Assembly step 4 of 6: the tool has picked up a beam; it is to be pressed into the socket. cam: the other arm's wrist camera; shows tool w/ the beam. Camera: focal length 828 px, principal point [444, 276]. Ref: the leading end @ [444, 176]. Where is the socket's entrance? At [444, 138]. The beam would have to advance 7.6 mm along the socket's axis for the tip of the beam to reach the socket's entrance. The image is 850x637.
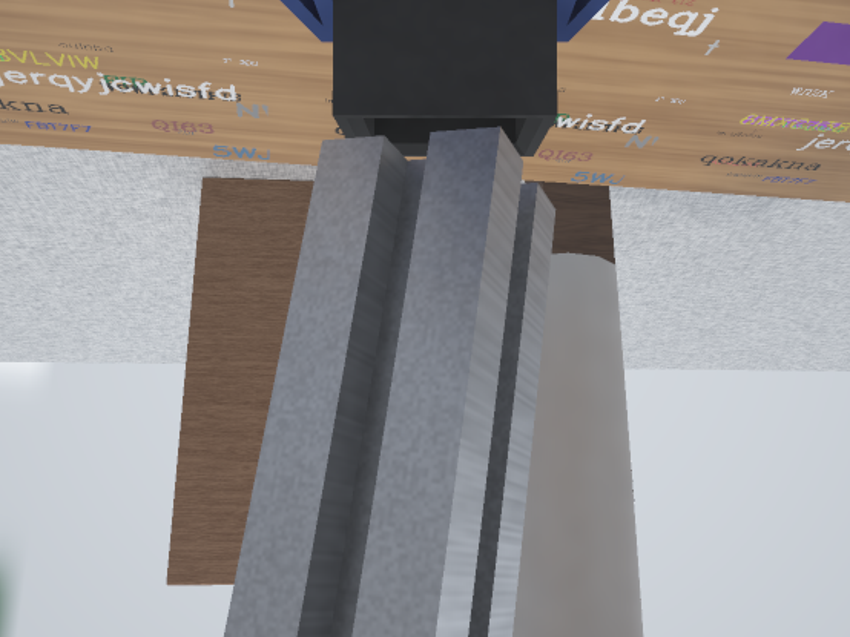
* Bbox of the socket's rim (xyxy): [359, 120, 530, 153]
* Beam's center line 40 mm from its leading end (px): [389, 552]
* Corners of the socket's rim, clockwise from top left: [359, 120], [530, 120], [515, 153], [373, 153]
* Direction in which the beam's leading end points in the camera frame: [0.13, -0.94, 0.30]
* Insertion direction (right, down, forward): [0.00, -1.00, 0.04]
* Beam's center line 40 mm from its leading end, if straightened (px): [444, 540]
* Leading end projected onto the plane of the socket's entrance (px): [444, 108]
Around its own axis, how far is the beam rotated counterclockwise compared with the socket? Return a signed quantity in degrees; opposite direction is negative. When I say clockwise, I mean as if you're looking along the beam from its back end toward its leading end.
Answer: 24
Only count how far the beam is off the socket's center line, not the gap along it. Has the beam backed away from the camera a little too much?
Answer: No
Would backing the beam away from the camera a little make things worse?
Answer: No
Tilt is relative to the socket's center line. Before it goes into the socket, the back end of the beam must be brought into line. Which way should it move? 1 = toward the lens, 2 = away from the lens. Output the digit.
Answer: 2
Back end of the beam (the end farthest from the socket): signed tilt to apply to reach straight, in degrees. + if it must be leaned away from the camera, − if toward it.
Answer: 15°
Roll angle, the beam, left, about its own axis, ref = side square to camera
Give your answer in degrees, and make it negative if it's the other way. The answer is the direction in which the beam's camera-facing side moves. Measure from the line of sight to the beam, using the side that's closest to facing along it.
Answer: 26
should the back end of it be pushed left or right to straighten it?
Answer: right
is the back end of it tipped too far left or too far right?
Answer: left
